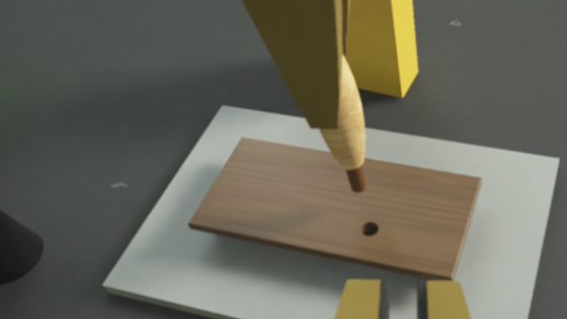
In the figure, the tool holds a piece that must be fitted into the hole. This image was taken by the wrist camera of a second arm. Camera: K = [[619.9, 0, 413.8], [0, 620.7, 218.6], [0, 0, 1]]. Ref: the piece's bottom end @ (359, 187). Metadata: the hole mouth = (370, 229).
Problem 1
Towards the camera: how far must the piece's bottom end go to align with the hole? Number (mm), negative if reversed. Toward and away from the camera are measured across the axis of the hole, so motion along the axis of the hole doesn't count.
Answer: 8.8

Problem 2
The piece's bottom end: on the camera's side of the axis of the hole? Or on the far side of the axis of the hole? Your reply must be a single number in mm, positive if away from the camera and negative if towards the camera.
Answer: 8.8

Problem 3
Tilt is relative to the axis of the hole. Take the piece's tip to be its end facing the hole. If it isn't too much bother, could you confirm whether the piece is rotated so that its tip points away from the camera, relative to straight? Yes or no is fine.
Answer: No

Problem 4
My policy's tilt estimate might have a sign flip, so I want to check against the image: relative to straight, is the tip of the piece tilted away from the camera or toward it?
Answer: The tip is tilted toward the camera.

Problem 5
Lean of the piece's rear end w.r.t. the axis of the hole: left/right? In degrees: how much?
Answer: 3° left

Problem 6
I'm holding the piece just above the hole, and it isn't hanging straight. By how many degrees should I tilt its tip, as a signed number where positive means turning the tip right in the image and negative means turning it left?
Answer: -3°

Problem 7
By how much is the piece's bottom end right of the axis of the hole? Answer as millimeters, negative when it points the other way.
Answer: -0.5
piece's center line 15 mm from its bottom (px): (347, 146)
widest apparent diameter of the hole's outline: 18 px
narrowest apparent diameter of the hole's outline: 14 px
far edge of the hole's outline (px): (368, 222)
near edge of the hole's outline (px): (371, 236)
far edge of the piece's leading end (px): (358, 182)
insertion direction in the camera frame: [0.07, 0.60, 0.80]
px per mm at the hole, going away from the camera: 2.8
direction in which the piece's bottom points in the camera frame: [0.15, 0.71, 0.69]
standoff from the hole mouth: 8.7 mm
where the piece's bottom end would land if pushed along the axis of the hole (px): (363, 206)
